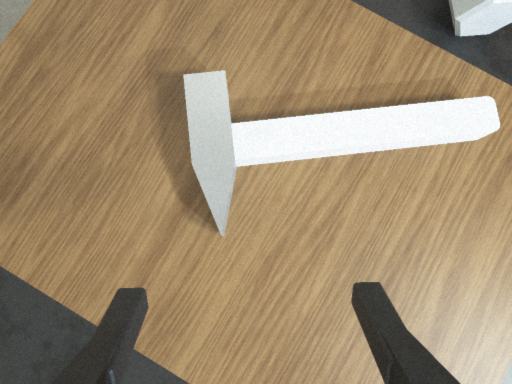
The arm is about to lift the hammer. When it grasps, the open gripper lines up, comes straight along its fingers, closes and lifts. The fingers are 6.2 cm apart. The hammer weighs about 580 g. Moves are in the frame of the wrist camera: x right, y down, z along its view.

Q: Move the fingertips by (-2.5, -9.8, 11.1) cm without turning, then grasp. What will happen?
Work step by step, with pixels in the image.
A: Open fingertips: (160, 82) and (262, 81)
Their height above the table: 4.9 cm
Way in: clear.
Between the pads: nothing. They close 2.2 cm short of it.
Answer: The fingers miss it, and close on air.

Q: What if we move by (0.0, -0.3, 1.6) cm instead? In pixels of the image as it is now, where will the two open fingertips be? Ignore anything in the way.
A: (161, 275) and (339, 271)
